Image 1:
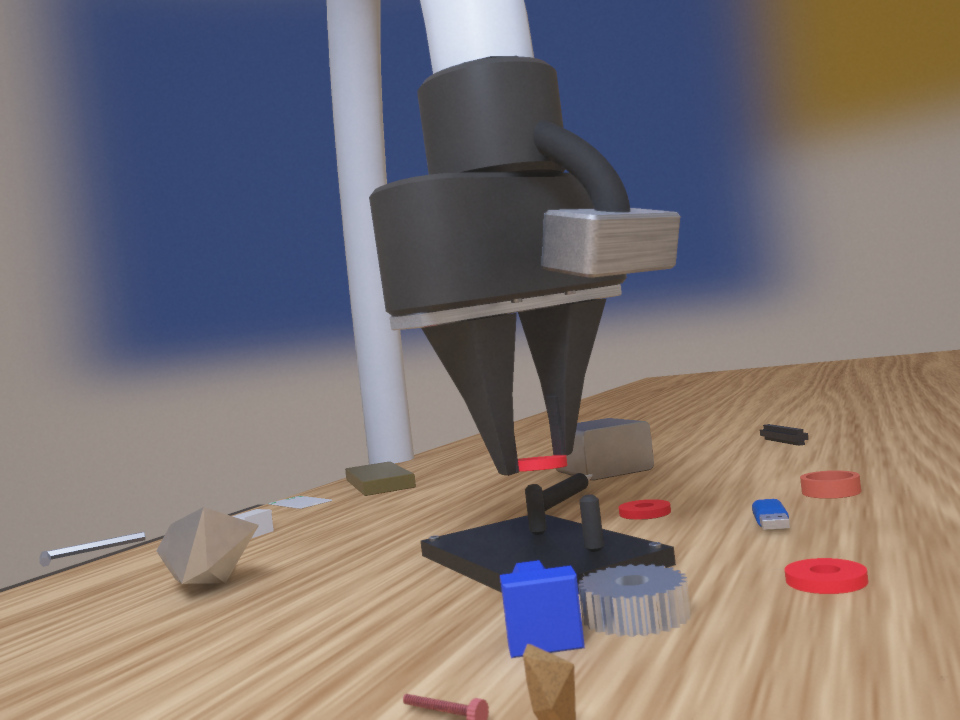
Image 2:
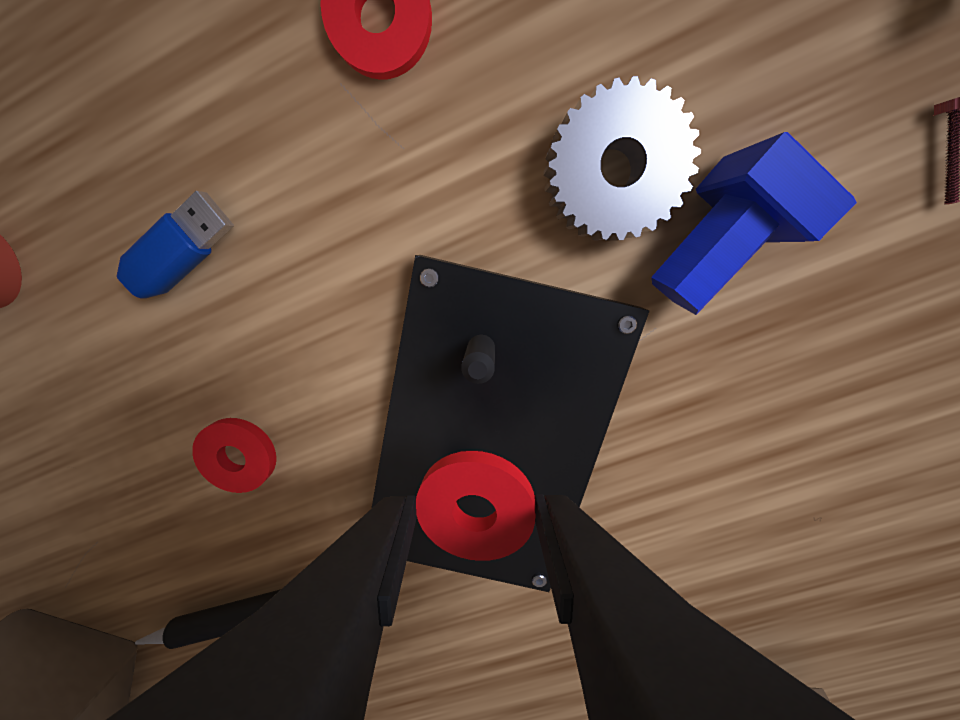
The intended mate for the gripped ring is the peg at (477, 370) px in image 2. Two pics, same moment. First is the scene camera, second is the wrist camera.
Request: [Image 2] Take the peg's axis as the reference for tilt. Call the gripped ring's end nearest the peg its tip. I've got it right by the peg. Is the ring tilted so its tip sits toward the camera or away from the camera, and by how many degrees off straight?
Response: Tip toward the camera, 4°
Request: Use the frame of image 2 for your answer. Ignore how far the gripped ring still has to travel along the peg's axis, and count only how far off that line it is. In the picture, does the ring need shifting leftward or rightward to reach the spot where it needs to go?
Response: It needs shifting leftward.
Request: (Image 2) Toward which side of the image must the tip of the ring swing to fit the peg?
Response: Left
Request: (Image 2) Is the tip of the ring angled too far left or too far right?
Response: Too far right
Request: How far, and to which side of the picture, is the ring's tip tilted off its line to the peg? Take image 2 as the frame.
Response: 4° to the right
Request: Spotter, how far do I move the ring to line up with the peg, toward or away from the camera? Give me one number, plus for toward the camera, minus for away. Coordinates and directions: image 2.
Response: +30.1 mm
